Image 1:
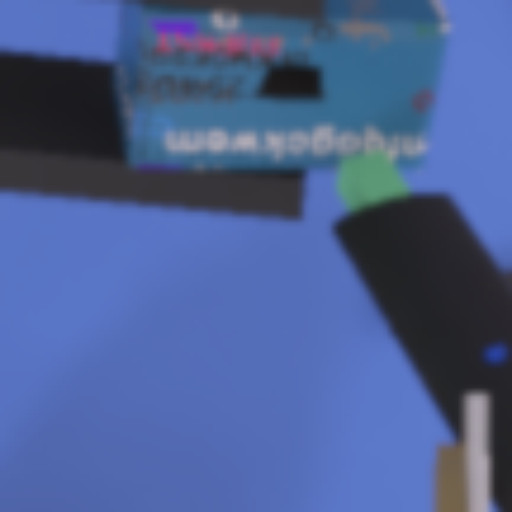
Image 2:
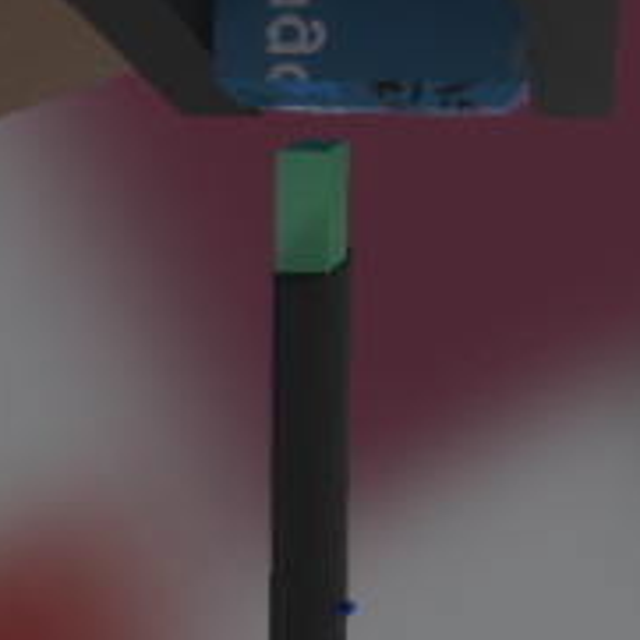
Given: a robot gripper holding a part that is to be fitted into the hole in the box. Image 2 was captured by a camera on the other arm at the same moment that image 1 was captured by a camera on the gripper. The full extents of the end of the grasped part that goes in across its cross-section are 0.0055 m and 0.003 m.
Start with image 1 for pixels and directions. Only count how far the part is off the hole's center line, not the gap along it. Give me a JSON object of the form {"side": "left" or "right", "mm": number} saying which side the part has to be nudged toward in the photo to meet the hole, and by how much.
{"side": "left", "mm": 3.5}

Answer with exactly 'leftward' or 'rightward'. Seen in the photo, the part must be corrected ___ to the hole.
leftward

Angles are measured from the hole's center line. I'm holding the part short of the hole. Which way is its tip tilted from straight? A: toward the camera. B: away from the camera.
A
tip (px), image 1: x=362, y=166

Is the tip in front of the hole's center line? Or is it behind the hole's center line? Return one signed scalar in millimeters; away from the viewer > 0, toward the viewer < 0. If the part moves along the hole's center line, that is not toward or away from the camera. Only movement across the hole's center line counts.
+9.5

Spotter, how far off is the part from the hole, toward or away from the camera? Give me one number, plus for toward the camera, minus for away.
-9.5 mm
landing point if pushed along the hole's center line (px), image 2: x=315, y=111
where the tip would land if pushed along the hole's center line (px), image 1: x=358, y=154

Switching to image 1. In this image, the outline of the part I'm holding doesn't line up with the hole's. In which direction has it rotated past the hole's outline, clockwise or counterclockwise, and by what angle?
Counterclockwise, 10°.

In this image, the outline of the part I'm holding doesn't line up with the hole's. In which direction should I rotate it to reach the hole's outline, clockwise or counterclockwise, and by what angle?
Clockwise, 10°.
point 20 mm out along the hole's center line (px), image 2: x=424, y=456
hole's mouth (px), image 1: x=292, y=82
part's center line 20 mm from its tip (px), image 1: x=446, y=299
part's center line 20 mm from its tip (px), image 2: x=311, y=454
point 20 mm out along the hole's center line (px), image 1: x=333, y=209
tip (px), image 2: x=314, y=144
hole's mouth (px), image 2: x=428, y=111

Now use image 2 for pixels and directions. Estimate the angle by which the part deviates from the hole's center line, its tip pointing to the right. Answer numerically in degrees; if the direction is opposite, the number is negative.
0

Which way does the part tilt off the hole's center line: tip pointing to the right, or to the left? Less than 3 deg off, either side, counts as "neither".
neither

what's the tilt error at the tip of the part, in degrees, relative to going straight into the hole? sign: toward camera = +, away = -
+10°

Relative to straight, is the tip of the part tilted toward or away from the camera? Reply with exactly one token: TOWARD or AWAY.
TOWARD
